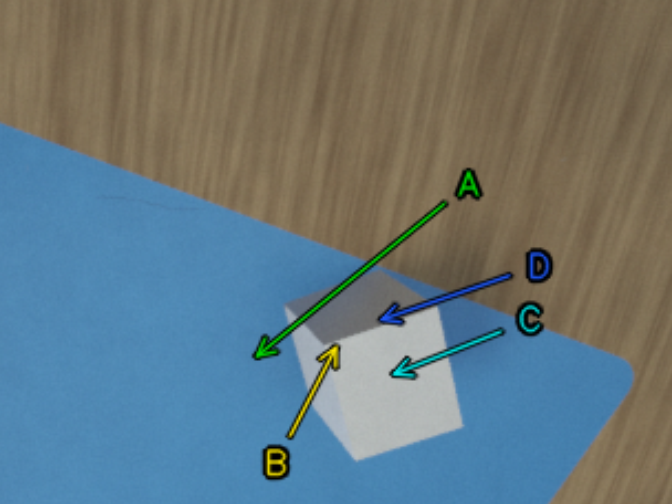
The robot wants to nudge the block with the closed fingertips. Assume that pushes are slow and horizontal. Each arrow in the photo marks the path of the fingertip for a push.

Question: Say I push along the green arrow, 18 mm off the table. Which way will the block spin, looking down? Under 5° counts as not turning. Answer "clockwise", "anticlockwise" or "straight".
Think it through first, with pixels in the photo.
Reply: The push goes from (444, 203) to (257, 355).
In the photo, it goes mostly left.
The center of mass is at (368, 361).
The push's line passes above the center of mass.
Pushing left, above the center of mass, turns it counterclockwise.
Answer: anticlockwise
